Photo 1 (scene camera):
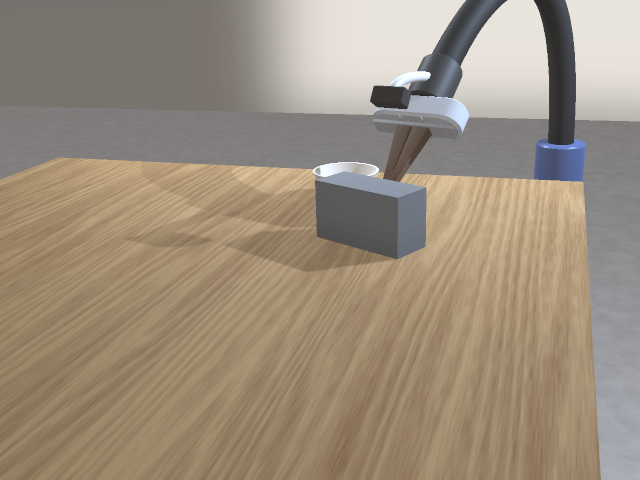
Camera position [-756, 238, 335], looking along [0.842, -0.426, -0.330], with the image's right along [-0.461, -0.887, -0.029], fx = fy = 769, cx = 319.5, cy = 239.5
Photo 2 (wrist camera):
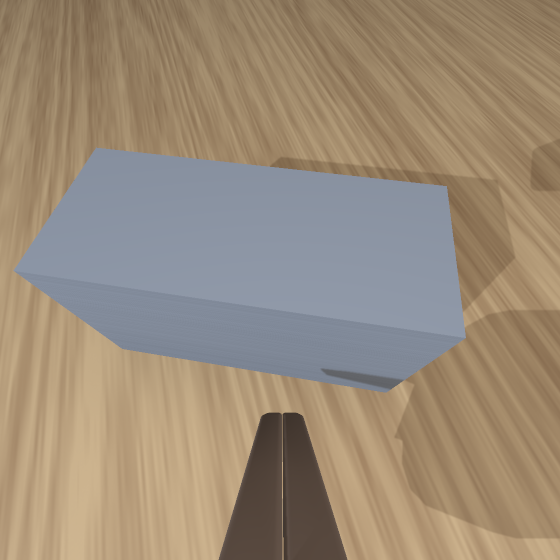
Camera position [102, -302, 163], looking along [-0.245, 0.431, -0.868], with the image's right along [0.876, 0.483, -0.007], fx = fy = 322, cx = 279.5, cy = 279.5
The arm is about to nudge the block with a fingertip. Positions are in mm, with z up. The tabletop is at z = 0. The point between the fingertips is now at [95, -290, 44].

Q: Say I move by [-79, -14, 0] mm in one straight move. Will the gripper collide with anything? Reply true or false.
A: false
